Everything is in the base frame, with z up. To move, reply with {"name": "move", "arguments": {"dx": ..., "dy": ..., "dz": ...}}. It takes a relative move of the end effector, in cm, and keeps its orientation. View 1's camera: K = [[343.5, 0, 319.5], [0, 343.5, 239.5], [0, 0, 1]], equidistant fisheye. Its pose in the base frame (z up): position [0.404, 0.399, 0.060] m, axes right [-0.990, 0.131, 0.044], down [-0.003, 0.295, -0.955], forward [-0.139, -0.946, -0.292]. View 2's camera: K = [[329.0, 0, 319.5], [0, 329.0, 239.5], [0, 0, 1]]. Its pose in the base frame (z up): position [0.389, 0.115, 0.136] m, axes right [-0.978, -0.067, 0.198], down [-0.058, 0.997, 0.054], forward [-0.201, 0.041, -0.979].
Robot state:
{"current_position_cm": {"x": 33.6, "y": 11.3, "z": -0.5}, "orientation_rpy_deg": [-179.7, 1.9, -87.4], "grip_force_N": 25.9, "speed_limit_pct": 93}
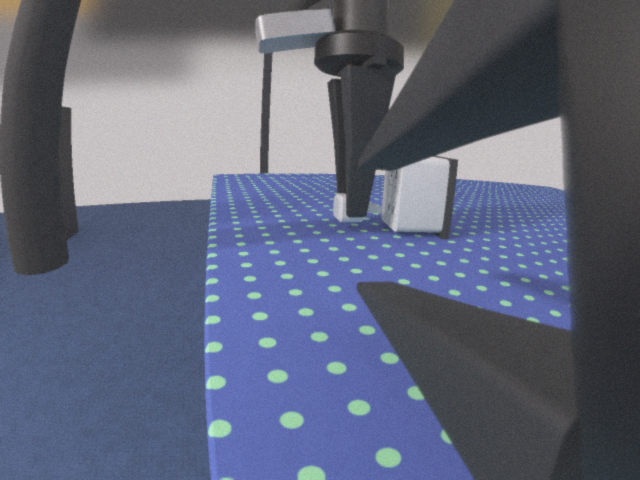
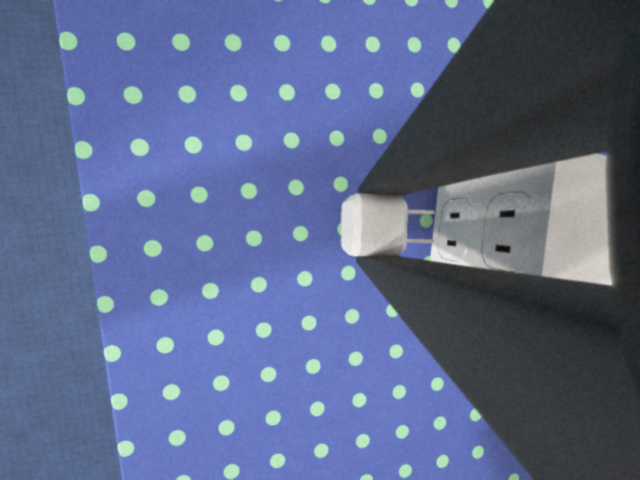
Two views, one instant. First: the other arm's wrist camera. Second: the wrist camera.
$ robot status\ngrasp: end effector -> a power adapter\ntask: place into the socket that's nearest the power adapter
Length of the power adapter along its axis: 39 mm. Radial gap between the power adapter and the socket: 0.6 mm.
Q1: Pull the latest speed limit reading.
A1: 93%

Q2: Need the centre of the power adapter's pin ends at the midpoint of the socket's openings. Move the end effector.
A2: {"name": "move", "arguments": {"dx": -1.1, "dy": 0.0, "dz": 0.0}}
